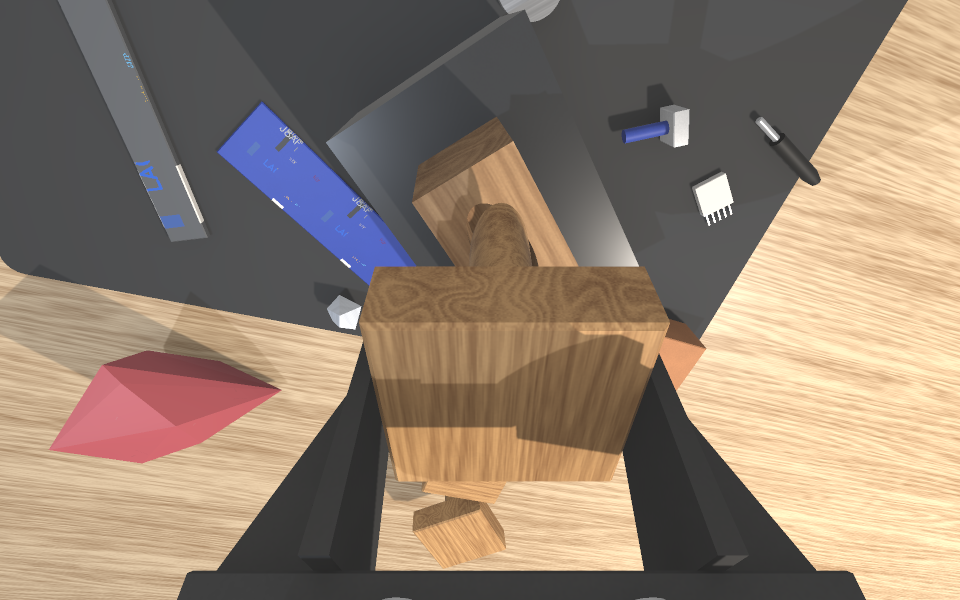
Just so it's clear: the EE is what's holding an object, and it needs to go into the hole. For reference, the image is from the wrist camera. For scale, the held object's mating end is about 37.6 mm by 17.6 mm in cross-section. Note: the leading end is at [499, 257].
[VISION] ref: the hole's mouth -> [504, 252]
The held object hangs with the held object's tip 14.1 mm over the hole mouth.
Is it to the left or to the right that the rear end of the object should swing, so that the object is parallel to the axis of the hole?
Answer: Right

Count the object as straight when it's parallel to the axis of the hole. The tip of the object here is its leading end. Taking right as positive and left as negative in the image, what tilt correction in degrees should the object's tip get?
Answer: -6.7°

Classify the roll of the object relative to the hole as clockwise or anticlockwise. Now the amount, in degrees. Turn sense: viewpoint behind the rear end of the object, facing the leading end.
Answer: 29.7° clockwise

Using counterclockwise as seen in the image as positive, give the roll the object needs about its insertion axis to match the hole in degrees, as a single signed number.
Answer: 29.7

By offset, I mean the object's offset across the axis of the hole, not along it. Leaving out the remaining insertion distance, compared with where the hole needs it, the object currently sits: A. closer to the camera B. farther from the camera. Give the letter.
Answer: A

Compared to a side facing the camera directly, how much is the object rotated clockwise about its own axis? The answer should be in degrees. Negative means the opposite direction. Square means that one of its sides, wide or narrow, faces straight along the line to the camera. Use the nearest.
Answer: 4.3

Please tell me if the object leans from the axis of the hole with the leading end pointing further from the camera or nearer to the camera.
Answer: Nearer

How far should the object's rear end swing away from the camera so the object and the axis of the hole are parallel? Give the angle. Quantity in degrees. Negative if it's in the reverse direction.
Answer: -9.3

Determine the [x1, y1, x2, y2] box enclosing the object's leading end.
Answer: [473, 205, 524, 300]

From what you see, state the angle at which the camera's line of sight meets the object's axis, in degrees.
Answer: 35.4

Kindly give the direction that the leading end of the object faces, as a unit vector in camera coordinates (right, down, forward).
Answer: [0.00, -0.65, 0.76]

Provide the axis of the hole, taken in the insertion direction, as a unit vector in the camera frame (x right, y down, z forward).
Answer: [-0.07, -0.50, 0.86]

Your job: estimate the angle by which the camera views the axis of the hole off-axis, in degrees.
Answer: 25.1

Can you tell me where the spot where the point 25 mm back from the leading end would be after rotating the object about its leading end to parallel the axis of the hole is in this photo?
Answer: [509, 298]

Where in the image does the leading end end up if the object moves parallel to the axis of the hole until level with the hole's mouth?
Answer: [494, 239]

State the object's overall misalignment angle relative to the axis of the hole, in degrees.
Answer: 11.4
